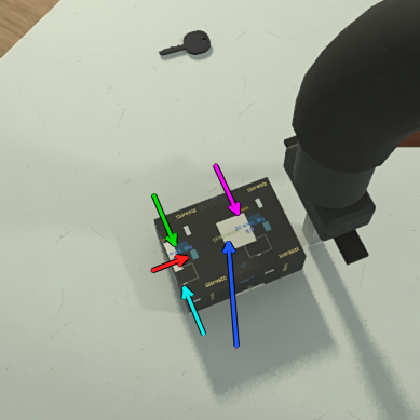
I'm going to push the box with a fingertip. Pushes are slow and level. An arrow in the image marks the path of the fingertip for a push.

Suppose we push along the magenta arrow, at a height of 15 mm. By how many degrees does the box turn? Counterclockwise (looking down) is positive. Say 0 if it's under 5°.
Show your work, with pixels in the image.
The push goes from (215, 165) to (237, 213).
In the image, it goes mostly down.
The center of mass is at (228, 244).
The push's line passes right of the center of mass.
Pushing down, right of the center of mass, turns it clockwise.
Answer: -8
